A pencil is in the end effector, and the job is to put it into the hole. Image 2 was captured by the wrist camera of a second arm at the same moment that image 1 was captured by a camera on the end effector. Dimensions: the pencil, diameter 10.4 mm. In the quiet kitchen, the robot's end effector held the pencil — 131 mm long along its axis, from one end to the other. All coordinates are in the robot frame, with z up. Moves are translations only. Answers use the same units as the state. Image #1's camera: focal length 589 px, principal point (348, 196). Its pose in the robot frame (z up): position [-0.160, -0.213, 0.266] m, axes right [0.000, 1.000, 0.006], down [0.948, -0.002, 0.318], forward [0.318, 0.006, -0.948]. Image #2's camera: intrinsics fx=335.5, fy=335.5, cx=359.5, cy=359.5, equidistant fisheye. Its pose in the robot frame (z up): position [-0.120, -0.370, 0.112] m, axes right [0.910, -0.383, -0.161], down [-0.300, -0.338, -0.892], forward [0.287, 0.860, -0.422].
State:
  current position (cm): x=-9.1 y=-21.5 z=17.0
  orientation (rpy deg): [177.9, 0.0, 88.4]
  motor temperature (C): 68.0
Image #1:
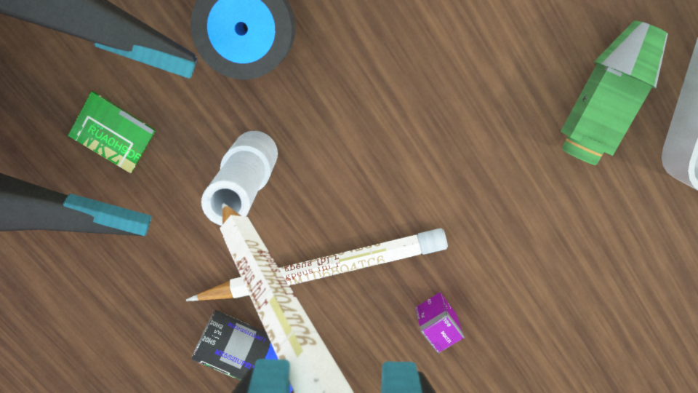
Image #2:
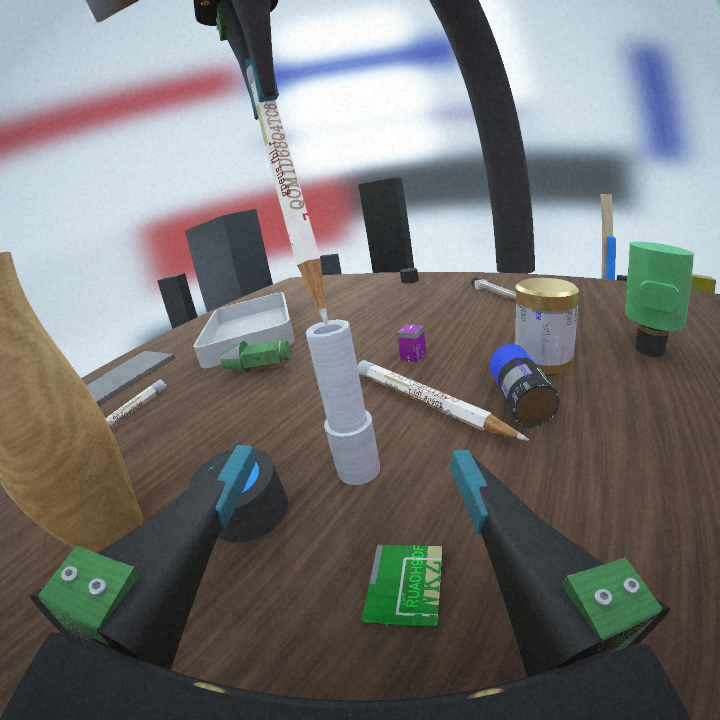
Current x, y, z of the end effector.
x=-9.1 y=-21.5 z=17.0
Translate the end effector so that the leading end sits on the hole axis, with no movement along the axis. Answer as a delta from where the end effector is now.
x=0.0 y=0.0 z=0.0
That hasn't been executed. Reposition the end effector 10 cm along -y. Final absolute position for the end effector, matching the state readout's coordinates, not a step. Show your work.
Now at x=-9.1 y=-21.5 z=17.0
Move by x=0.0 y=-10.0 z=0.0
x: -9.1 + 0.0 = -9.1
y: -21.5 - 10.0 = -31.5
z: 17.0 + 0.0 = 17.0
Answer: x=-9.1 y=-31.5 z=17.0
